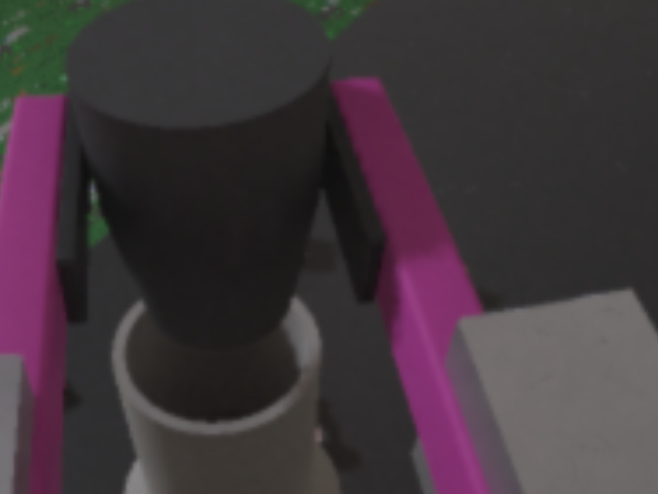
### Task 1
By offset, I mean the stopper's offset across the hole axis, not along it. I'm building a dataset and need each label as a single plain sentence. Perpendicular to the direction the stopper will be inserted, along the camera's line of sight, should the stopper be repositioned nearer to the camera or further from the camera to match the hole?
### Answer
It should be repositioned further from the camera.
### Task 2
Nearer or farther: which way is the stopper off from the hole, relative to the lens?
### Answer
Nearer
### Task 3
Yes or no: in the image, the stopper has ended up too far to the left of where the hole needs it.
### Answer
No
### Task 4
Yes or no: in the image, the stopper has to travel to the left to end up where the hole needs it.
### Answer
Yes
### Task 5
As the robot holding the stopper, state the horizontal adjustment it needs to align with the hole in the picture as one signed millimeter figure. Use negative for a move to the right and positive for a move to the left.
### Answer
+1.2 mm
